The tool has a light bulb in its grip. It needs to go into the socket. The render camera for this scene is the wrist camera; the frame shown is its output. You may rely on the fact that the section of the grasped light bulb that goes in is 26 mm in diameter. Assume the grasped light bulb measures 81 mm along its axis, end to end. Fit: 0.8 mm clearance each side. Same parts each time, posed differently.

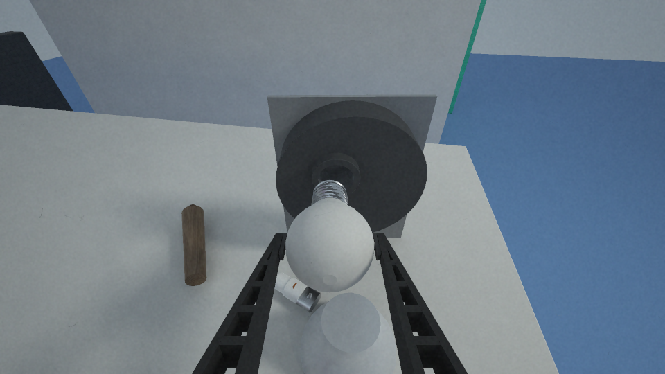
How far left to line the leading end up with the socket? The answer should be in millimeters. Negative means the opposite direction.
-5
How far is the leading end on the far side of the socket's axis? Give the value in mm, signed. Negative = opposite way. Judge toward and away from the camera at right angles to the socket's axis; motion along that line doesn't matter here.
4
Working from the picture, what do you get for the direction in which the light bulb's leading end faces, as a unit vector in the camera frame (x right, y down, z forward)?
[0.00, -0.50, 0.87]

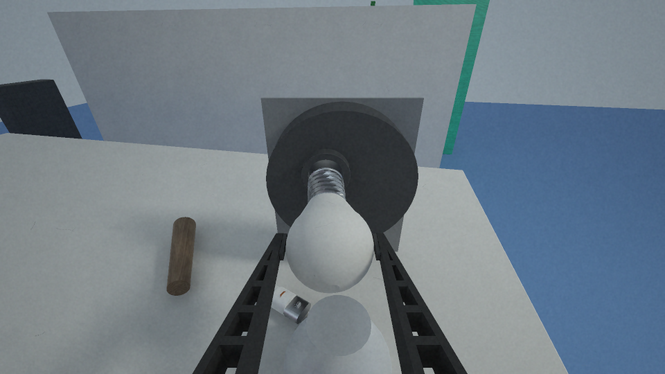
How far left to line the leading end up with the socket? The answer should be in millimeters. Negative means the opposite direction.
0
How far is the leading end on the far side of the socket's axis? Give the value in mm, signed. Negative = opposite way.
-3
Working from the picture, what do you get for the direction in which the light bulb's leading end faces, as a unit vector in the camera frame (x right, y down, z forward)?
[-0.06, -0.70, 0.71]

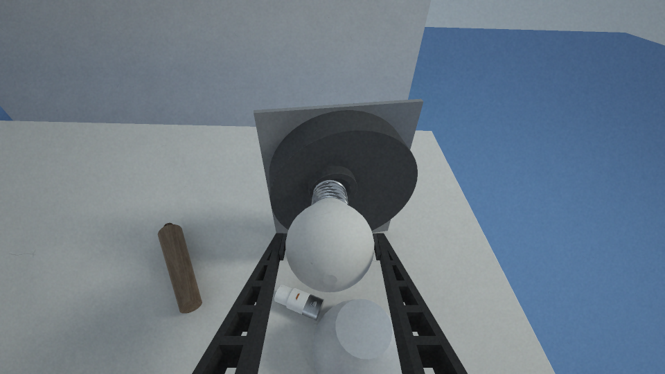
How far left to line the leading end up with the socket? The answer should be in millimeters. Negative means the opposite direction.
-3
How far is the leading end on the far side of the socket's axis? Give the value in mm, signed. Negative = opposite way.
-3
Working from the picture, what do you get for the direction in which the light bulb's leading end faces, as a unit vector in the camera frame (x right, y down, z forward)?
[0.00, -0.50, 0.87]

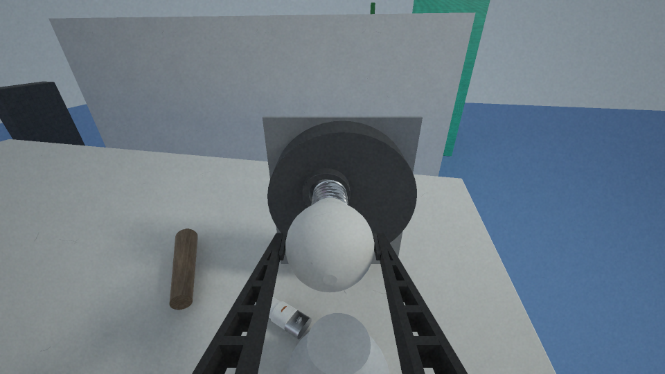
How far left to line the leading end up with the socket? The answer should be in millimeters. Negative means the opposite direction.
3
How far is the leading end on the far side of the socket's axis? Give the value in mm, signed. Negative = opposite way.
-5
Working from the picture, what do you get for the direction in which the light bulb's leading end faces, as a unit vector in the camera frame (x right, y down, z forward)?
[0.00, -0.50, 0.87]

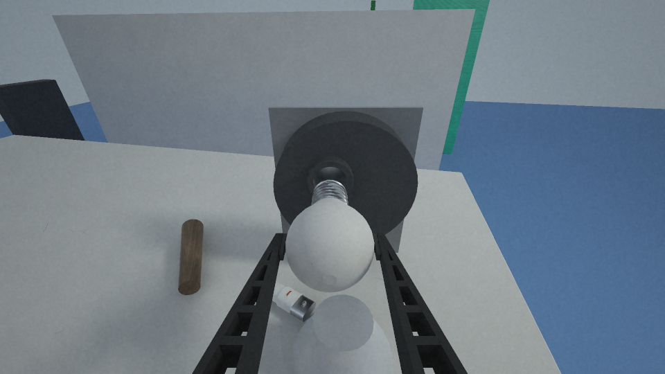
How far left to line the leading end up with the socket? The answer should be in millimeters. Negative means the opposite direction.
0
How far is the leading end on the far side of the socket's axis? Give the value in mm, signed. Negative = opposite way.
-1
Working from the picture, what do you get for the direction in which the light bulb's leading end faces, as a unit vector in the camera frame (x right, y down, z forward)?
[0.00, -0.50, 0.86]

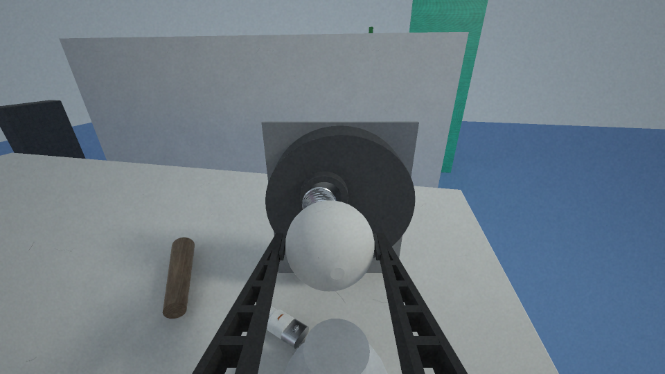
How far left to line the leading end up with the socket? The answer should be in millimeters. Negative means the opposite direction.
-4
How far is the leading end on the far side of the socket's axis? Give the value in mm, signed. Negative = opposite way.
0
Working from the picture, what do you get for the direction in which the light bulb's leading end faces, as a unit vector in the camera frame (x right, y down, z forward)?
[-0.15, -0.39, 0.91]
